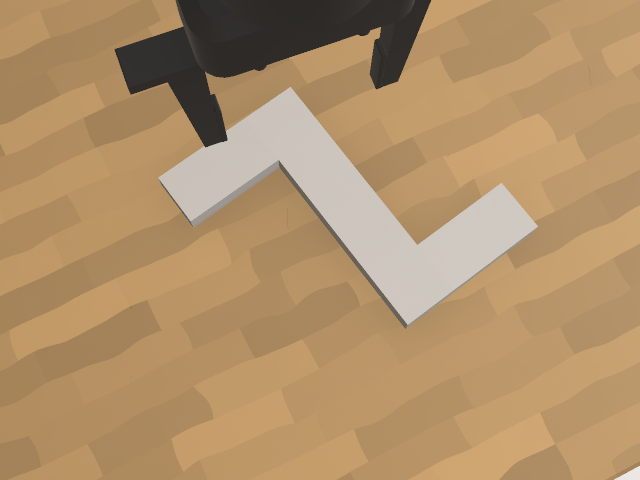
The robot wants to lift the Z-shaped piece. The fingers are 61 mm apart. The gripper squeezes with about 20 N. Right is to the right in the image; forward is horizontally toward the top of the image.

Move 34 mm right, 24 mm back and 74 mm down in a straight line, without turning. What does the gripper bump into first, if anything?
Nothing
